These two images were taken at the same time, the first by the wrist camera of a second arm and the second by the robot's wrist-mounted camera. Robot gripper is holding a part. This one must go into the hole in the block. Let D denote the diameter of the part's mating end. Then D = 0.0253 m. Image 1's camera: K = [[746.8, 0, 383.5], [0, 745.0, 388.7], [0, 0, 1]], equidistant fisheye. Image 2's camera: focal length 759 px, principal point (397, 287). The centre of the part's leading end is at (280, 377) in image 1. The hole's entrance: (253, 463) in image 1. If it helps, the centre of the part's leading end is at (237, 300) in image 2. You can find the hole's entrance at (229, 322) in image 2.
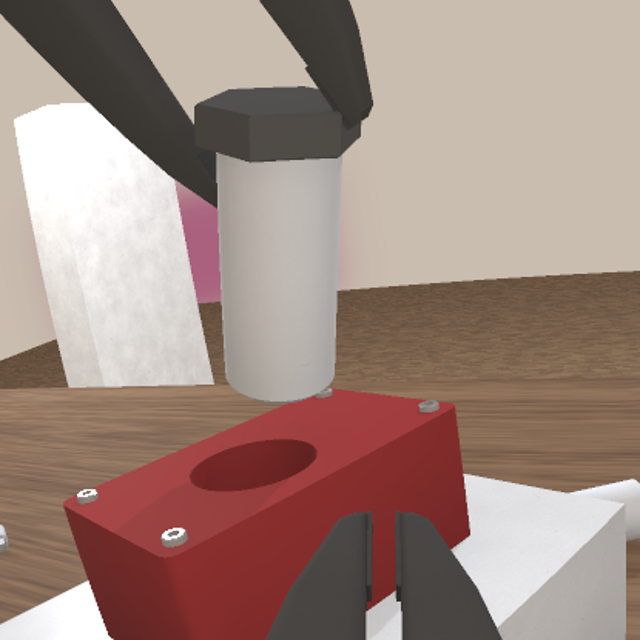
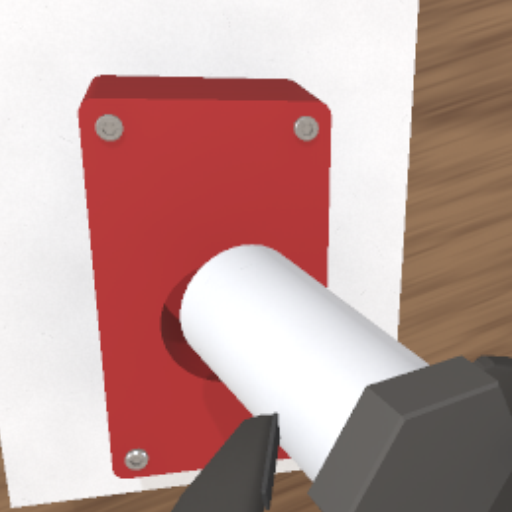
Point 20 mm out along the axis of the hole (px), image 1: (235, 380)
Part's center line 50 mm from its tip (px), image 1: (279, 168)
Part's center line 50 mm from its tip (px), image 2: (382, 432)
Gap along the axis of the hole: 16.7 mm
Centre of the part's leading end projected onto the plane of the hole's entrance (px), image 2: (229, 271)
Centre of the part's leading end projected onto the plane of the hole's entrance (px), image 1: (293, 444)

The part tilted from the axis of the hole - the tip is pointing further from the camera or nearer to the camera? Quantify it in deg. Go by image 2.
Nearer, 9°

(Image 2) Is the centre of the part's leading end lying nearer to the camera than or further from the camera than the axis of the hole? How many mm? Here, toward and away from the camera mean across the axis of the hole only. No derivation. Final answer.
Nearer, 12.1 mm

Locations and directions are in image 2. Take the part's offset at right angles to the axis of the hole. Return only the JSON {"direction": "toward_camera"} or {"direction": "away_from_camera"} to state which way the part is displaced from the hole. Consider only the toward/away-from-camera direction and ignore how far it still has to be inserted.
{"direction": "toward_camera"}

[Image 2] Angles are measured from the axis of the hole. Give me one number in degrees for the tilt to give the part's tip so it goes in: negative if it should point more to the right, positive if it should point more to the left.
-18°

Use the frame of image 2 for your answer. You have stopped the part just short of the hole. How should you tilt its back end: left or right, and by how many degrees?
Left, 18°
